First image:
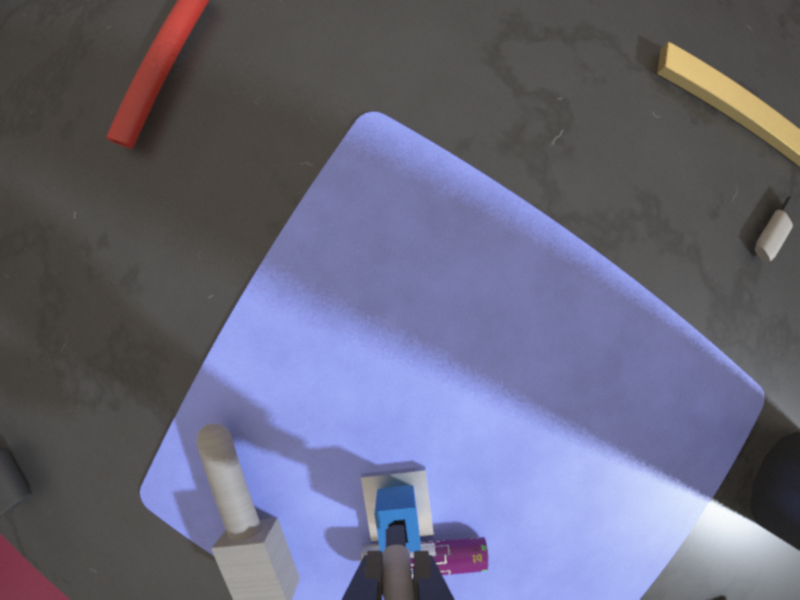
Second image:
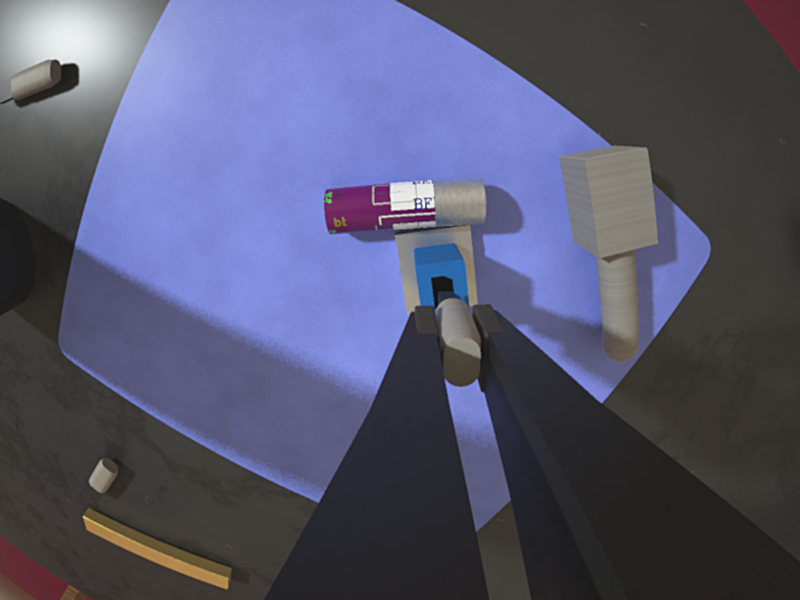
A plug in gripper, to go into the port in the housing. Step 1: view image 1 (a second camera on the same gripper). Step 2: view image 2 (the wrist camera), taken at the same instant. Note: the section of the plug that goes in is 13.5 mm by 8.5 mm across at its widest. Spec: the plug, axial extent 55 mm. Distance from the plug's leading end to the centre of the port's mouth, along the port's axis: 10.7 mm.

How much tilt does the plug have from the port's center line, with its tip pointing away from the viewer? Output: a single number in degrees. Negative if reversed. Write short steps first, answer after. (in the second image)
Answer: If it were straight, the plug would be seen about 22° from end-on
It's seen about 16° from end-on
Its back end leans 22 - 16 = 6° toward the viewer, so its tip points away from the viewer
Final answer: 6

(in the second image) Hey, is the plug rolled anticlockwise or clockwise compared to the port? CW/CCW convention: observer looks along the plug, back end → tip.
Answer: Clockwise

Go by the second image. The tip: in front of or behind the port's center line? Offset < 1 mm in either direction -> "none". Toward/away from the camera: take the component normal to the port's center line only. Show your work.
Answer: The second image: tip at (449, 308), port at (443, 291)
The first image: tip at (394, 536), port at (397, 532)
Let g be the gap along the axis, d the offset away from the second image's camera, and s the offset to the right in the second image
s ≈ 0.6 mm
In the second image it looks 6.8 mm out along the axis: 0.34 g + 0.94 d = 6.8
In the first image it looks 2.3 mm out along the axis: 0.47 g - 0.85 d + 0.23 s = 2.3
Solving: g = 10.7 mm, d = 3.4 mm
Final answer: Behind

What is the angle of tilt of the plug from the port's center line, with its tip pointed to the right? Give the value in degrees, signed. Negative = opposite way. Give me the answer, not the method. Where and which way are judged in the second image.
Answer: 1

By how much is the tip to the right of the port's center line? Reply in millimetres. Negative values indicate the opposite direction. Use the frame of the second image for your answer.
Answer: 0.6

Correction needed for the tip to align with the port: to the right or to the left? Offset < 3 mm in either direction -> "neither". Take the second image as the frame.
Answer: neither
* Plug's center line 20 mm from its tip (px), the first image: (396, 562)
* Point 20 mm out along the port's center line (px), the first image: (397, 552)
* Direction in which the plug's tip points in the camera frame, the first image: [-0.04, -0.11, 0.99]
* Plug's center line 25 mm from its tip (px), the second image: (454, 328)
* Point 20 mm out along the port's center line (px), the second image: (448, 310)
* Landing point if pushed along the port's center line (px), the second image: (446, 298)
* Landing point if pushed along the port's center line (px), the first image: (394, 526)
